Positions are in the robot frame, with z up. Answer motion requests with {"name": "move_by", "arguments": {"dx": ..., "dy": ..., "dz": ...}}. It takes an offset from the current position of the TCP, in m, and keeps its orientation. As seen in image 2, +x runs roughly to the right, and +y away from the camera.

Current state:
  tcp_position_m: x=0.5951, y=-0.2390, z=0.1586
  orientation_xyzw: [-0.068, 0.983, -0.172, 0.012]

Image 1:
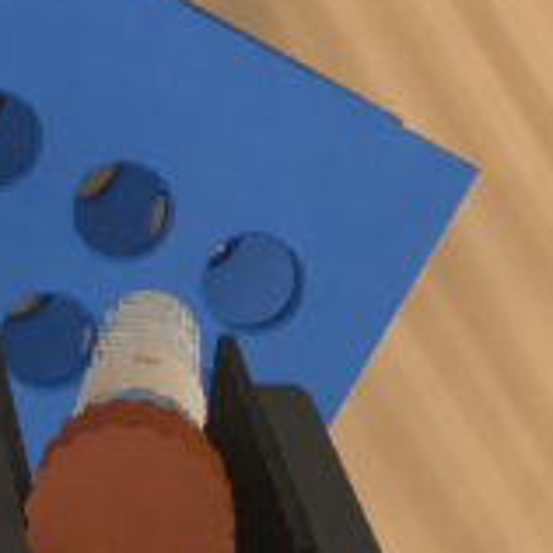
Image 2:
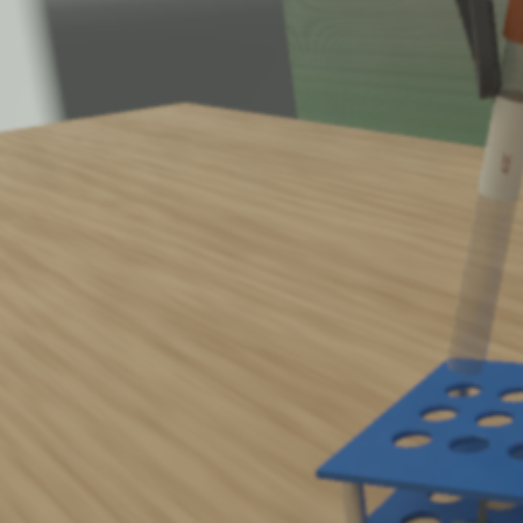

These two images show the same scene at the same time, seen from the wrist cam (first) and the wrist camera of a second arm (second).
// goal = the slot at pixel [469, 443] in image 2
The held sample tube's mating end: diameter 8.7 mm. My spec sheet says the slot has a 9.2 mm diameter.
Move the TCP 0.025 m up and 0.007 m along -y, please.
{"name": "move_by", "arguments": {"dx": 0.0000, "dy": -0.0070, "dz": 0.0250}}
